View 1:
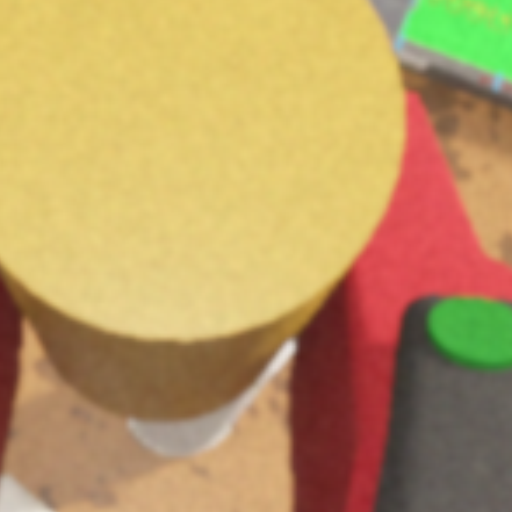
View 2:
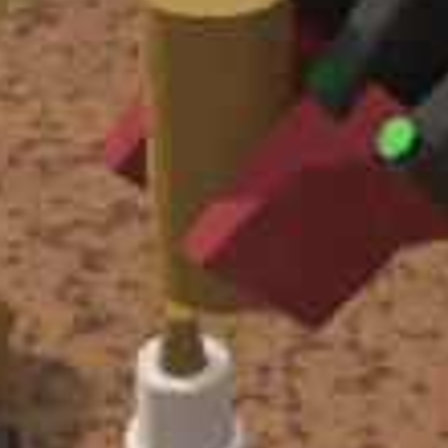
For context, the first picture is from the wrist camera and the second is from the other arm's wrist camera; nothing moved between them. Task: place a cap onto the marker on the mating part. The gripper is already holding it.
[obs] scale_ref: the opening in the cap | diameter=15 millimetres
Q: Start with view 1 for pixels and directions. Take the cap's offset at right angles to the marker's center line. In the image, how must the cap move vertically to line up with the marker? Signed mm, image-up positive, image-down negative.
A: +4.2 mm
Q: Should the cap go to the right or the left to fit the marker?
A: It should go to the right.
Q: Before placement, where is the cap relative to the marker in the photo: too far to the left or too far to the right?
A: It's too far to the left.
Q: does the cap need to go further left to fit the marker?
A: no
